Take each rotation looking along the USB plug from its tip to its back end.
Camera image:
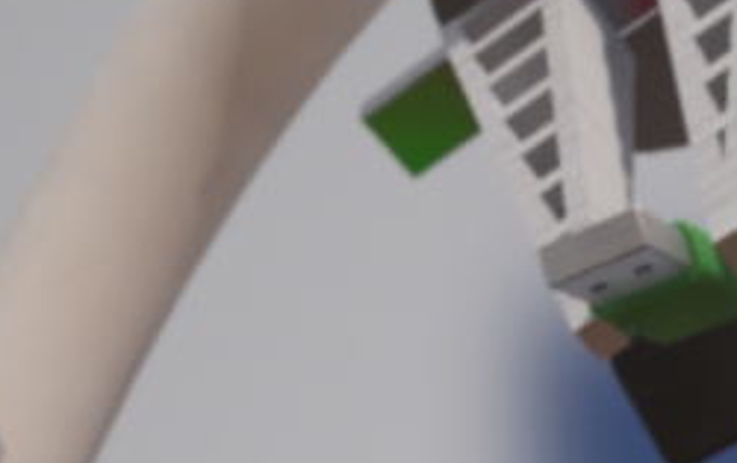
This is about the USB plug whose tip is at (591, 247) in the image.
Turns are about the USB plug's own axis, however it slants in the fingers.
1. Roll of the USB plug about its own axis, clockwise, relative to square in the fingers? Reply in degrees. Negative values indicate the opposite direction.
+9.8
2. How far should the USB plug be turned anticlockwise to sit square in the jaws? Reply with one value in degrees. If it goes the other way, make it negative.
+9.8
